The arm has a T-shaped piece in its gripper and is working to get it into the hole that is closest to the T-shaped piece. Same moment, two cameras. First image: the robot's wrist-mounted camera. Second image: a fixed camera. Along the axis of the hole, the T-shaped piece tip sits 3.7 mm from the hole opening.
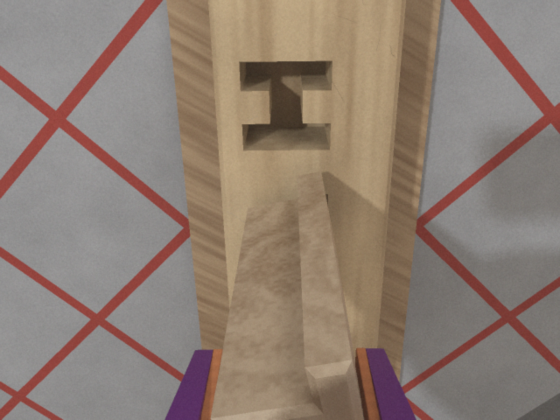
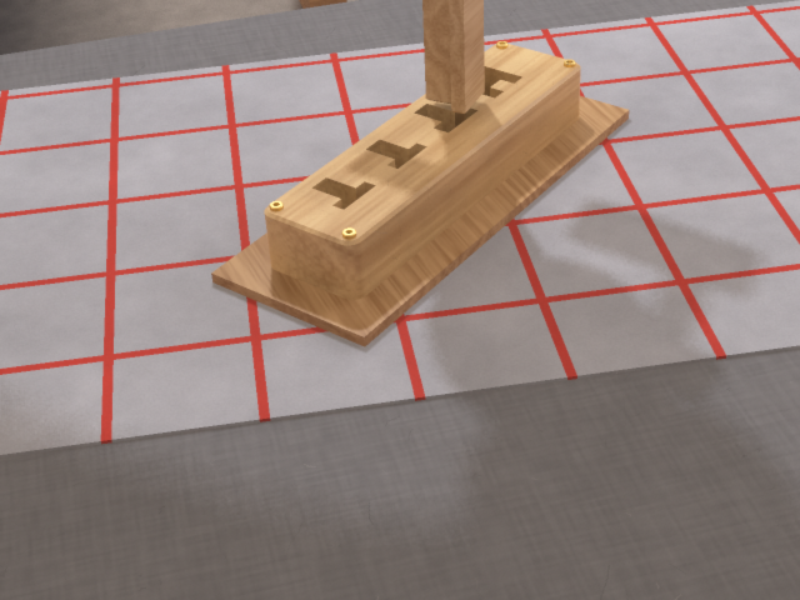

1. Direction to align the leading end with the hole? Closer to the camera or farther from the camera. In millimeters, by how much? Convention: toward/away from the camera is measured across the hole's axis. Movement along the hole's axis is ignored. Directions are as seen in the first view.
farther, 8 mm
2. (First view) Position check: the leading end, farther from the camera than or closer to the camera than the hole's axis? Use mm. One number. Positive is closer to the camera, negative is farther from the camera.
8
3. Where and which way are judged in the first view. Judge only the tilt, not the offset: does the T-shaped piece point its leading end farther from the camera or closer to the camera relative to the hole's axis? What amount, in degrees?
farther, 1°
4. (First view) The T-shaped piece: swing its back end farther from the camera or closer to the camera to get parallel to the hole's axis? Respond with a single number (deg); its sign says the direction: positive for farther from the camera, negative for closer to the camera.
1
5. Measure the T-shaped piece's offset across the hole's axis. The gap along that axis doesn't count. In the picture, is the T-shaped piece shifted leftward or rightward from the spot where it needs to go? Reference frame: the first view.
It's shifted rightward.
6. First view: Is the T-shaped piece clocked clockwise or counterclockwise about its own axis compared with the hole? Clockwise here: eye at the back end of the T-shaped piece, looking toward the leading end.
counterclockwise
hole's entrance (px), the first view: (287,231)
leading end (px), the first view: (289,213)
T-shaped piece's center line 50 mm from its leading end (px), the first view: (289,319)
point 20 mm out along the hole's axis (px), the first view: (287,266)
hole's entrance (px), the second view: (441,114)
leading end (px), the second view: (452,100)
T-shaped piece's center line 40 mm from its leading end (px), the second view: (450,17)
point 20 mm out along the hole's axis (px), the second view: (440,74)
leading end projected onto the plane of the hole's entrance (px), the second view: (452,107)
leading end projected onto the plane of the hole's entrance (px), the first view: (289,207)
